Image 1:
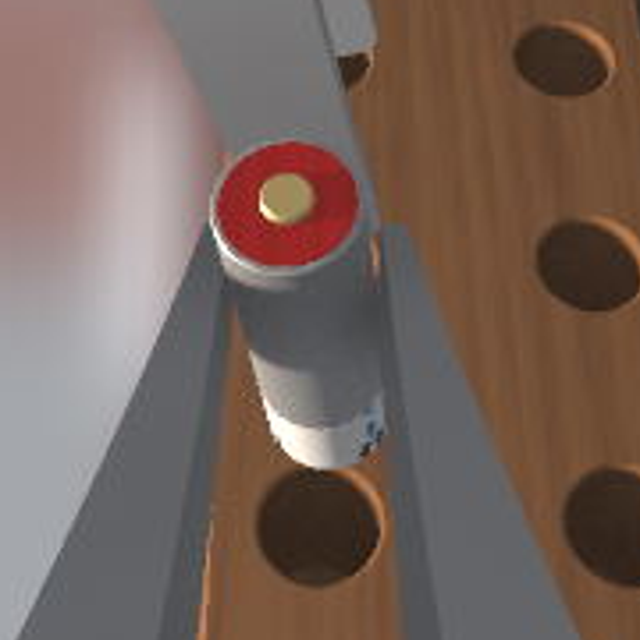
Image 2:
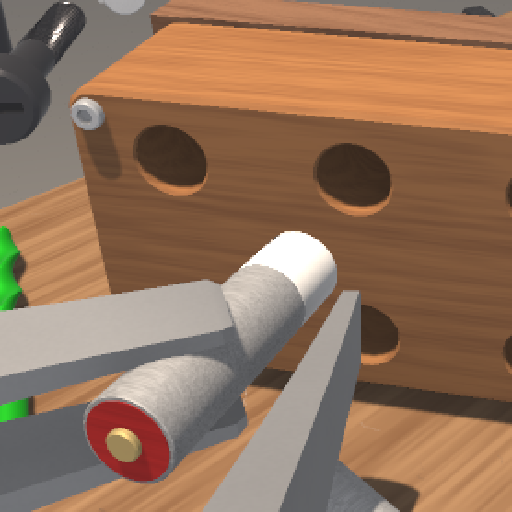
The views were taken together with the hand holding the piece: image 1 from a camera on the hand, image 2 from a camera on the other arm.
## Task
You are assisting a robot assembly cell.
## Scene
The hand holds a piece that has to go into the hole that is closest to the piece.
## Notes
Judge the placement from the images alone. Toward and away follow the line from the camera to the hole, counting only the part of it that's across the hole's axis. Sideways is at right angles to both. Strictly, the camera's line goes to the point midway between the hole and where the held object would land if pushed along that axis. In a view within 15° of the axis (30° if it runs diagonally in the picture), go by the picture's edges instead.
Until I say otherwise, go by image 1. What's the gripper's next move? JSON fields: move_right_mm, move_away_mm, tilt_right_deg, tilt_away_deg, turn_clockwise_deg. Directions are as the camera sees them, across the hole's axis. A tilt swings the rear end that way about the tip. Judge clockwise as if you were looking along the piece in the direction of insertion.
{"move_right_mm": -0.8, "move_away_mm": -0.4, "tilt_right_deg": 5, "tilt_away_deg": 6, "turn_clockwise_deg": 0}
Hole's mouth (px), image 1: (319, 522)
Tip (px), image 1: (330, 410)
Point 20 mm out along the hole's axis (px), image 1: (321, 453)
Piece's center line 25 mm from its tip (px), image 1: (311, 319)
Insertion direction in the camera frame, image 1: [-0.03, 0.68, 0.73]
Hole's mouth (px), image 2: (352, 180)
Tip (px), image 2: (302, 266)
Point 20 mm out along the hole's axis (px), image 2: (319, 231)
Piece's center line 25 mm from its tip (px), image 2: (227, 341)
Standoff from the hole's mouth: 30.2 mm
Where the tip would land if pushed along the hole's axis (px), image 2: (354, 183)
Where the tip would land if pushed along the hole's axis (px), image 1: (325, 520)

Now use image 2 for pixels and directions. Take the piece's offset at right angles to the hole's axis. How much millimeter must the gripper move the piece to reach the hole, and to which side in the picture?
0.7 mm to the left

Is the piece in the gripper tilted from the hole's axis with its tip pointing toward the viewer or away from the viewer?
Away

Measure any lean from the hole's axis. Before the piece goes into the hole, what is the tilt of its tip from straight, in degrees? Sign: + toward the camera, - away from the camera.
-2°
